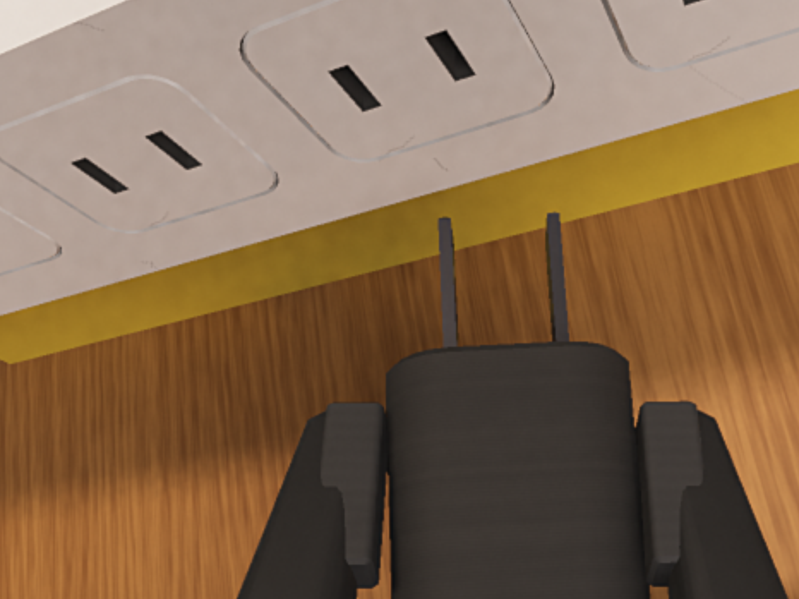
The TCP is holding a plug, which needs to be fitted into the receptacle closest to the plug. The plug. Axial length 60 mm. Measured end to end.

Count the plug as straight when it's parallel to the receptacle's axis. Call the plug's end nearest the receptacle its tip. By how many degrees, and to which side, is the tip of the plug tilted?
2° to the left
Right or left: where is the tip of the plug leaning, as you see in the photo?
left
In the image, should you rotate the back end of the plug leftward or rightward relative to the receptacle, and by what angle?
Leftward, 2°
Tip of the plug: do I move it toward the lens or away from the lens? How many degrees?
Away from the lens, 3°
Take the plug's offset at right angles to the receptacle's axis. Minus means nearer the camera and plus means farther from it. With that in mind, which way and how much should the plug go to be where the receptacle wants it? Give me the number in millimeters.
-7.2 mm
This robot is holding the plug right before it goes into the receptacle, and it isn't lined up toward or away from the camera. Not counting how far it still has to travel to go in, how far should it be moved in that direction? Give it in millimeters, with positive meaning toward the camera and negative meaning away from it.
+7.2 mm
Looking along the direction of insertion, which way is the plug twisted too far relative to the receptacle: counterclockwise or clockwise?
clockwise
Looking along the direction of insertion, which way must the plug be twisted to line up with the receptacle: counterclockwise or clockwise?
counterclockwise
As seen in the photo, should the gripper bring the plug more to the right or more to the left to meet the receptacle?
It should bring it more to the left.
